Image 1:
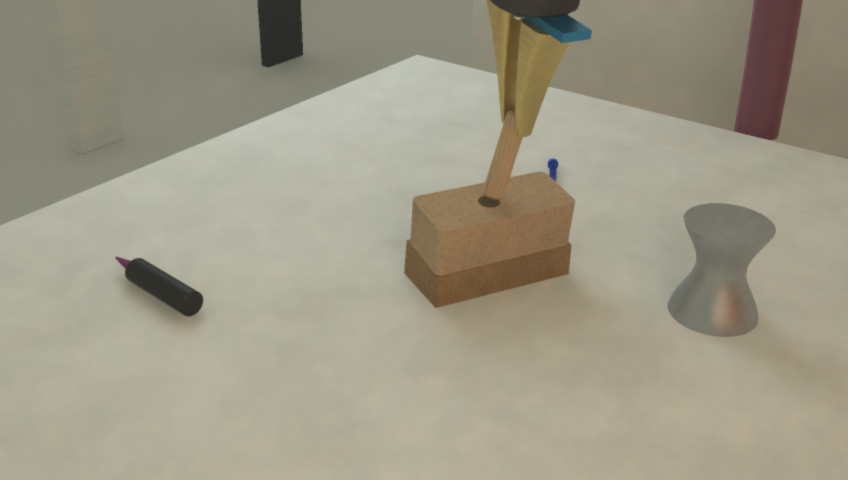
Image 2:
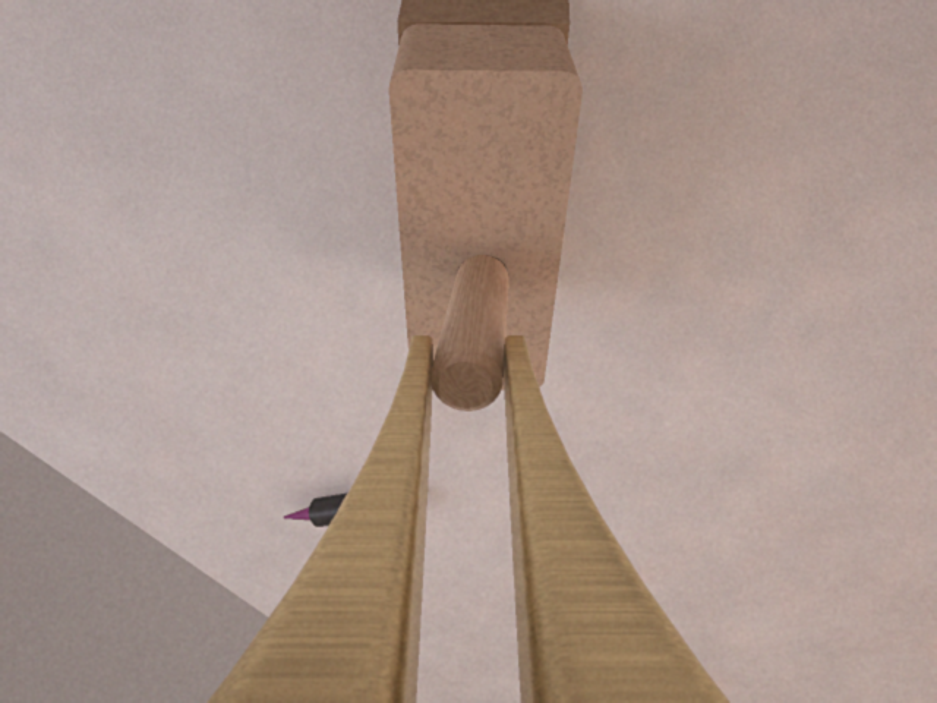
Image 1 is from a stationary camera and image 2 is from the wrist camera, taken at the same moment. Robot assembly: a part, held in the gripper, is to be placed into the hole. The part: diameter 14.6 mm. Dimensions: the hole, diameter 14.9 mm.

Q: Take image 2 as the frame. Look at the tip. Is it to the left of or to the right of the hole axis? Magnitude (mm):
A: 0 mm

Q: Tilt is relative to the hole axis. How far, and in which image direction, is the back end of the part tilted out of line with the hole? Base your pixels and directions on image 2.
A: 4° to the left

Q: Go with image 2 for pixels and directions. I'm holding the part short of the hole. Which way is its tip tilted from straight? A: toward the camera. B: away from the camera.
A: B

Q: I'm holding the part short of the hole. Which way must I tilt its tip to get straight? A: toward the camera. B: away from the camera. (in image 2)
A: A

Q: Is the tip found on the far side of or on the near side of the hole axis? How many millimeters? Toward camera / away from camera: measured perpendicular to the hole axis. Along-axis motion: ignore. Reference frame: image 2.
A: Near side, 2 mm

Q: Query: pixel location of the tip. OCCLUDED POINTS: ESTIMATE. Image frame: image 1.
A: (492, 196)

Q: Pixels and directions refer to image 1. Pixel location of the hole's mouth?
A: (488, 201)

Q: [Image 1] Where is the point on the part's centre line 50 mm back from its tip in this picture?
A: (514, 126)

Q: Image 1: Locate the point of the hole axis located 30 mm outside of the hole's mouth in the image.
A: (493, 162)

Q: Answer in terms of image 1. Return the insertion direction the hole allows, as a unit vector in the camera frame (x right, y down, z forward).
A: [-0.07, 0.83, 0.55]

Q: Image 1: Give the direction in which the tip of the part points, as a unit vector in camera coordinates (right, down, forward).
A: [-0.26, 0.89, 0.37]

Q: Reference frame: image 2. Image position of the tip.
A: (482, 277)

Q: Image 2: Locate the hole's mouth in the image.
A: (482, 276)

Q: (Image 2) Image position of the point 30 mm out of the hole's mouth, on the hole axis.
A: (484, 347)

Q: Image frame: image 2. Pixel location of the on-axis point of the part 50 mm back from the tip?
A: (469, 362)

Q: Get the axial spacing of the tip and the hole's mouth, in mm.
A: 3 mm

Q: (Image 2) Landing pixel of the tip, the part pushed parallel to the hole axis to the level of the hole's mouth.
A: (482, 270)

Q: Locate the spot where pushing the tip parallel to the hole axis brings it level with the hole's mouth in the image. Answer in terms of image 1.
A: (491, 200)

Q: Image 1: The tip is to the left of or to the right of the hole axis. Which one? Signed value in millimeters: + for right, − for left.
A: 2
